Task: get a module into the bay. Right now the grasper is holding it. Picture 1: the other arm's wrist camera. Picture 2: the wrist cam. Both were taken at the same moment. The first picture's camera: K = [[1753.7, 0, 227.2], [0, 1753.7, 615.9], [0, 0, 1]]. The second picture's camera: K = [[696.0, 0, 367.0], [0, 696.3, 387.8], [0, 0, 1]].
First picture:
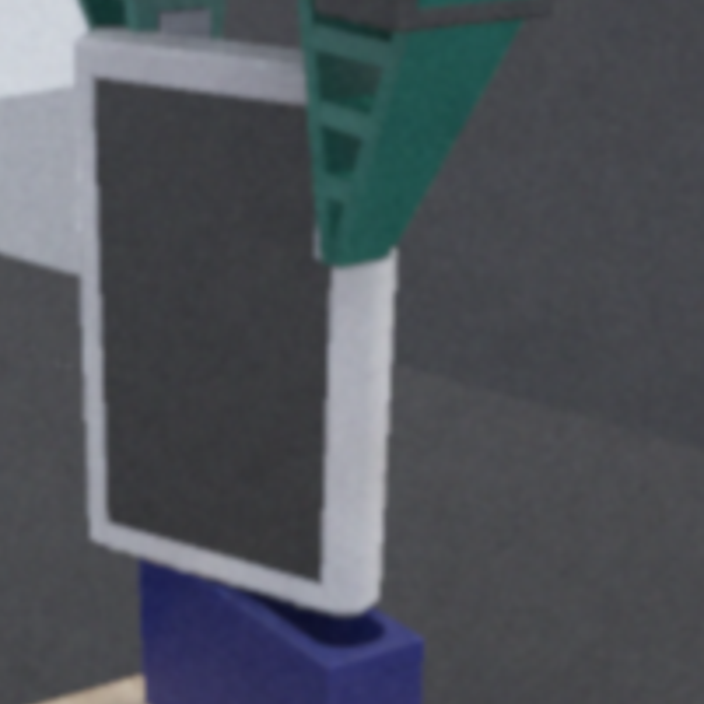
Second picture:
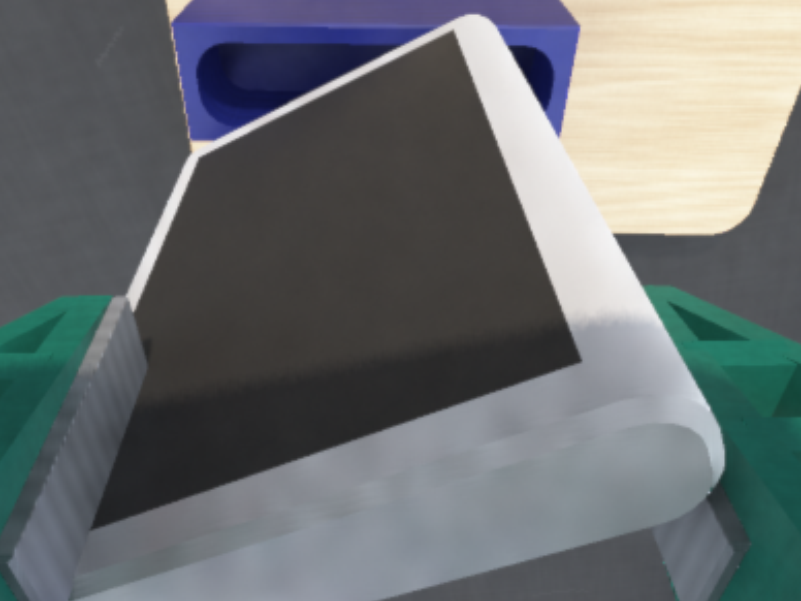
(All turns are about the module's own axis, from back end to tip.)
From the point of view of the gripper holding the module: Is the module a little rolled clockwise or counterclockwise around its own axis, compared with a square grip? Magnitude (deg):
Counterclockwise, 25°
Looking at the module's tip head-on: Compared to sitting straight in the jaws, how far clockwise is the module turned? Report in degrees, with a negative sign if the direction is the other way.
25
